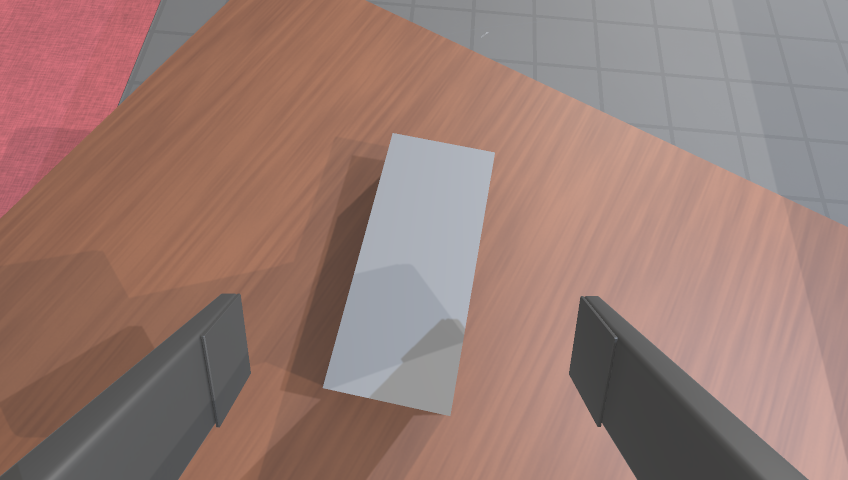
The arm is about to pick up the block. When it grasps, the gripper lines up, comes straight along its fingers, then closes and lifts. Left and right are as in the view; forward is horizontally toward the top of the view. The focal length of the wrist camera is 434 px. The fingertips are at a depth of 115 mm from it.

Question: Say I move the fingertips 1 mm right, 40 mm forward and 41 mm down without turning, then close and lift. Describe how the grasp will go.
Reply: It's held firmly, and lifts cleanly.
